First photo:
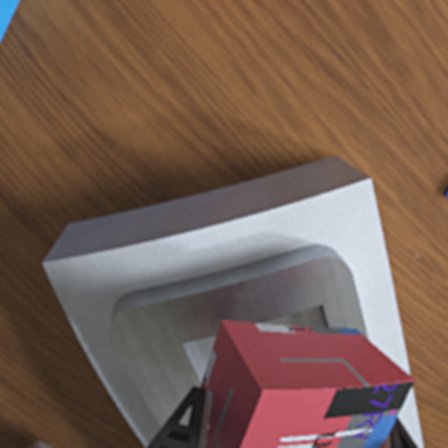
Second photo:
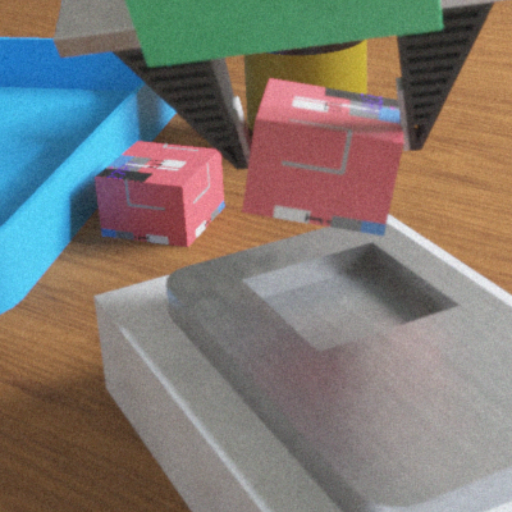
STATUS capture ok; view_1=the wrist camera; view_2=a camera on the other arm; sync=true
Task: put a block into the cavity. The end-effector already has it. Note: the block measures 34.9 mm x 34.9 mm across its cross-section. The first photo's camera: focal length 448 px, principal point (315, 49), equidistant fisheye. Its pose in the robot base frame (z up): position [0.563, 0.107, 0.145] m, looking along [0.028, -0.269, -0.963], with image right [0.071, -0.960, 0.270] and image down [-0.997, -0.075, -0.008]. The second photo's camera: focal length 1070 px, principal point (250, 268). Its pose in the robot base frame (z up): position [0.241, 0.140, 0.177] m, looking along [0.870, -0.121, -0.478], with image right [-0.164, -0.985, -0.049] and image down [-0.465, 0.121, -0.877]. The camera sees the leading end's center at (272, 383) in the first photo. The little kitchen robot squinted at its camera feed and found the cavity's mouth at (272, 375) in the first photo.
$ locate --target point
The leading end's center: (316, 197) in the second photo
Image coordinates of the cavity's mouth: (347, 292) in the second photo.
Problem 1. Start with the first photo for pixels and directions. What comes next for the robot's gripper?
Tilt the block's back end 11° left and 2° towards the camera, pivoting on its leading end. Turn it 33° counterclockwise, as seen from its back end. Move the block 15.6 mm away from the camera. Then guide it straight in.
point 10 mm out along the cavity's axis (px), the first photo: (279, 397)
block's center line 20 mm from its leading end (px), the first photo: (309, 437)
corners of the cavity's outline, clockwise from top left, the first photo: (181, 343), (322, 304), (349, 395), (228, 432)
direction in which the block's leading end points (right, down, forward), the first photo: [-0.45, 0.00, 0.89]
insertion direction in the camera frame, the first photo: [-0.27, 0.01, 0.96]
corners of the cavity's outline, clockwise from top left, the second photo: (242, 279), (372, 242), (460, 305), (319, 351)
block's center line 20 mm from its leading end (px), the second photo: (329, 124)
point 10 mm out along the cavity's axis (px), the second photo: (347, 257)
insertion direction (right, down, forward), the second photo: [0.05, 0.88, 0.48]
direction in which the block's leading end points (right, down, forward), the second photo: [-0.14, 0.89, 0.44]
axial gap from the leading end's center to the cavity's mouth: 20.2 mm
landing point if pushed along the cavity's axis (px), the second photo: (317, 267)
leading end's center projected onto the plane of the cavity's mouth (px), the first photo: (257, 337)

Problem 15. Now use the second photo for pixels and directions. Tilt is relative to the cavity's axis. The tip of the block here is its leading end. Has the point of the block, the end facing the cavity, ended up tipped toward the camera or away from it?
Toward the camera

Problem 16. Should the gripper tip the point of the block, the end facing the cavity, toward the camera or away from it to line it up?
Away from it
